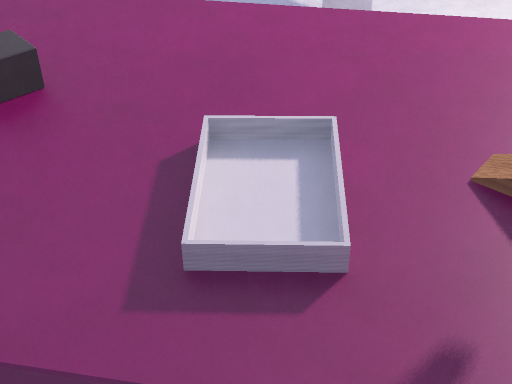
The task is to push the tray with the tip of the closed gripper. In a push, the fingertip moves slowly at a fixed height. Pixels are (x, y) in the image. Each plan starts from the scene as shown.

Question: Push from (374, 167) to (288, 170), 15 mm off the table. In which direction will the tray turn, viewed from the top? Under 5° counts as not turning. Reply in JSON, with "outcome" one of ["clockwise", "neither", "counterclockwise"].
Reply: {"outcome": "counterclockwise"}

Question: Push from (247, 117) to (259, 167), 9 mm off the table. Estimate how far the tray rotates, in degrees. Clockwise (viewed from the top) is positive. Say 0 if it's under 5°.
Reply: 0

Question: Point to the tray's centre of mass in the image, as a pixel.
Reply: (268, 190)

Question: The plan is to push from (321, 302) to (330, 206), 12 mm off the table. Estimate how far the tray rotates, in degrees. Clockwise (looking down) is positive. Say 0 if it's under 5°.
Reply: -23

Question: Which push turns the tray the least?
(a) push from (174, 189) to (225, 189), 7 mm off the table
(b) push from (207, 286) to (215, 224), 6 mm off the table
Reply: (a)

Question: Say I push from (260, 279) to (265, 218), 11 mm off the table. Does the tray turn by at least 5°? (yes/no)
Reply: no

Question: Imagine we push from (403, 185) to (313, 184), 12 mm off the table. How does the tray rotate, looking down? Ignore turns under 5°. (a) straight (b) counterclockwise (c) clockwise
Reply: a

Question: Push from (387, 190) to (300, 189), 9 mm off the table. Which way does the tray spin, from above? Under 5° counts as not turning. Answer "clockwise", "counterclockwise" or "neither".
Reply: neither
